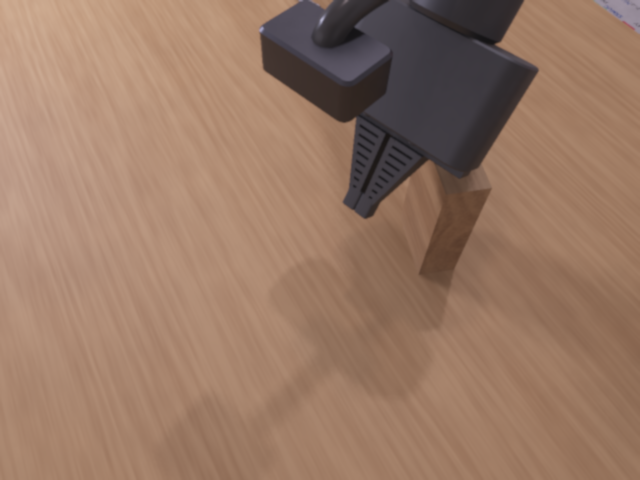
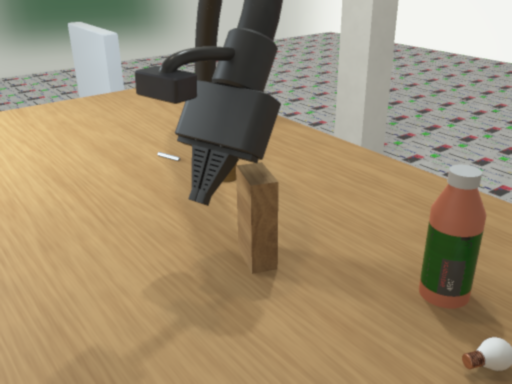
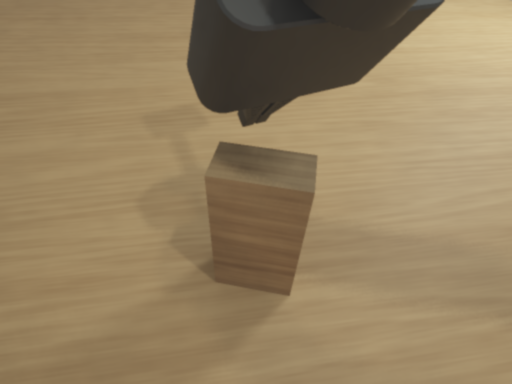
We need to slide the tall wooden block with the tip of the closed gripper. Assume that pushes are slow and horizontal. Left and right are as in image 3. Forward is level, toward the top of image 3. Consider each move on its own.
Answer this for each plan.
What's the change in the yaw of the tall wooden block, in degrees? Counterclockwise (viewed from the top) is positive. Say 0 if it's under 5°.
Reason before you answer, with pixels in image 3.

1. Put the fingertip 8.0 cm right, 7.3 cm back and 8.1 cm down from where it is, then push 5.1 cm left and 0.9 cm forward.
Center of mass: (259, 228)
Path: (351, 261) to (285, 250)
Looking along the push, its line passes 1.4 cm right of the center of mass.
Pushing on the right turns it counterclockwise.
Answer: 10

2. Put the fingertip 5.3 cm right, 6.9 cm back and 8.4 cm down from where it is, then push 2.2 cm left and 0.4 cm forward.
Center of mass: (259, 228)
Path: (315, 259) to (287, 254)
Looking along the push, its line passes 1.2 cm right of the center of mass.
Pushing on the right turns it counterclockwise.
Answer: 10

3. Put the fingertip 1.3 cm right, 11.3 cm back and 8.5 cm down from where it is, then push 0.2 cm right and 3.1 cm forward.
Center of mass: (259, 228)
Path: (265, 314) to (266, 274)
Looking along the push, its line passes 0.9 cm right of the center of mass.
Pushing on the right turns it counterclockwise.
Answer: 25
